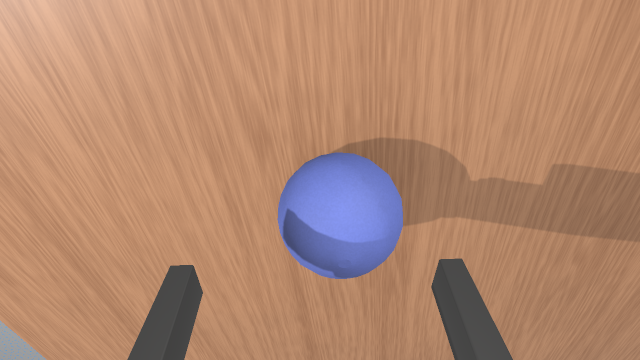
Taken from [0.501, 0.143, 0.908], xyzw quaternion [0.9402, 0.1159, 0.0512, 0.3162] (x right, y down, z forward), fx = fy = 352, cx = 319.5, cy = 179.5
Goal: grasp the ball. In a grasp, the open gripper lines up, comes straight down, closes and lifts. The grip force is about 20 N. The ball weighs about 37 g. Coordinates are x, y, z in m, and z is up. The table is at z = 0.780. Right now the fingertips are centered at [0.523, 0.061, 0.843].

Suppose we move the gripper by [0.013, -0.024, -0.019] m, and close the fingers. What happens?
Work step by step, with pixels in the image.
Open fingertips: [242, 280] and [423, 276]
Their height above the table: 0.044 m
Way in: clear.
The fingers overlap it by 0.004 m from their tips.
They meet a corner or a slope.
That's too steep for friction to hold.
Answer: It slips out of the fingers as they lift.

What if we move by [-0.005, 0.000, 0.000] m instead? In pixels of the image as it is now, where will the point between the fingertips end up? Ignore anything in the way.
[301, 274]
